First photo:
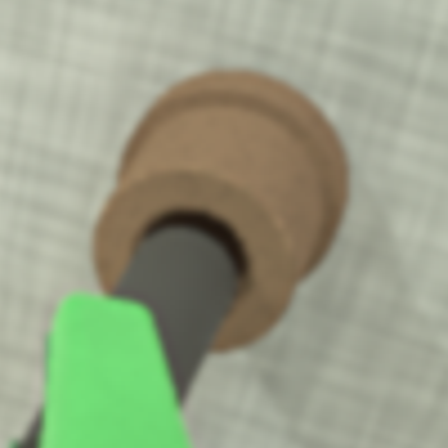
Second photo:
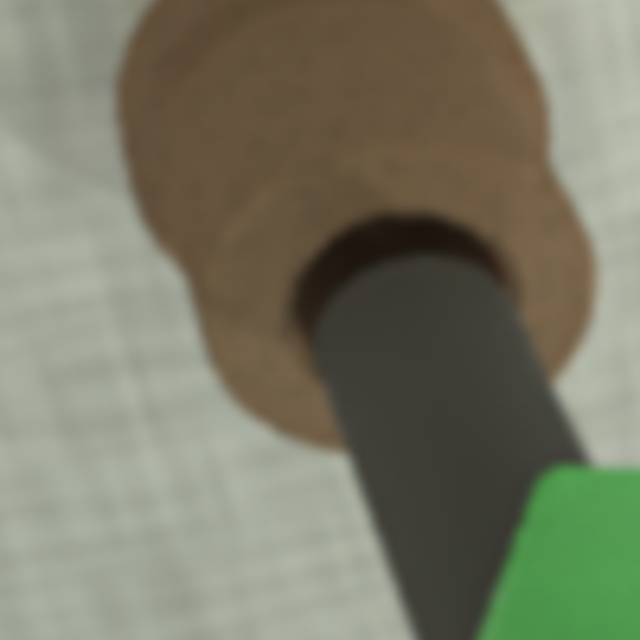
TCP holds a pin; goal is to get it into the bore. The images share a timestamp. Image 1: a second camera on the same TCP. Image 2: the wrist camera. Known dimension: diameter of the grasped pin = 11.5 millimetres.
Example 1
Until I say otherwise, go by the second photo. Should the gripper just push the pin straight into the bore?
Yes. It's lined up and straight, so push it straight in.
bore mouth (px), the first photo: [191, 264]
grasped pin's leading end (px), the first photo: [183, 278]
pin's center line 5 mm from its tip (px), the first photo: [171, 300]
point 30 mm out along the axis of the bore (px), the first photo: [112, 411]
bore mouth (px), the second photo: [403, 308]
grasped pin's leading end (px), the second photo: [417, 340]
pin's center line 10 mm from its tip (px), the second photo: [462, 449]
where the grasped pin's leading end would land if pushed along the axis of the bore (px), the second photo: [404, 308]
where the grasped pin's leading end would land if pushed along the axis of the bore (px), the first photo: [190, 264]
